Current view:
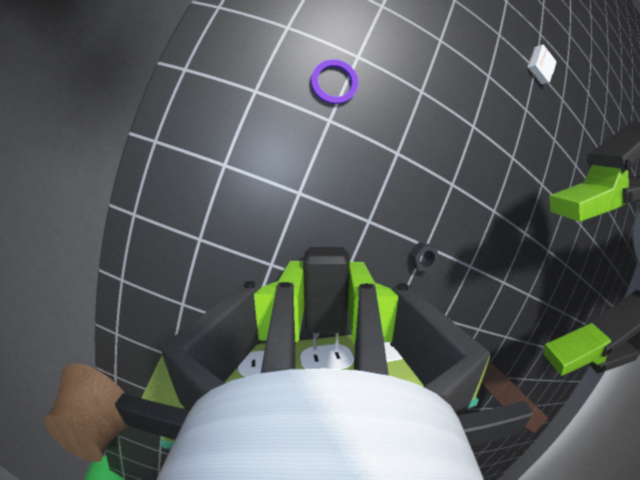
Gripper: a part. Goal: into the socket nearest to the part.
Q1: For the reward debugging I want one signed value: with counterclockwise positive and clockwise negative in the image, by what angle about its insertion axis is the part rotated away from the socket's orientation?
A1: -11°
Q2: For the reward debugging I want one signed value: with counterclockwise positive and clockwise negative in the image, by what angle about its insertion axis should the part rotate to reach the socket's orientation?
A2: 11°
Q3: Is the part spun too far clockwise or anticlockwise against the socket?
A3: clockwise
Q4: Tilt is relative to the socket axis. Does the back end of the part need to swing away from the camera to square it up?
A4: Yes
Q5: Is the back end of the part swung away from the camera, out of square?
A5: No
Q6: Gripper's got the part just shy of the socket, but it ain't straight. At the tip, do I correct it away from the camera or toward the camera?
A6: Toward
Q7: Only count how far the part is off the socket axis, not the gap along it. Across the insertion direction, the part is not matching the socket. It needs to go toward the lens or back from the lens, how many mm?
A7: Toward the lens, 4.7 mm.
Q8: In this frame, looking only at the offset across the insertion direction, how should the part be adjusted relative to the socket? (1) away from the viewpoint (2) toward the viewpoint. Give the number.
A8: 2
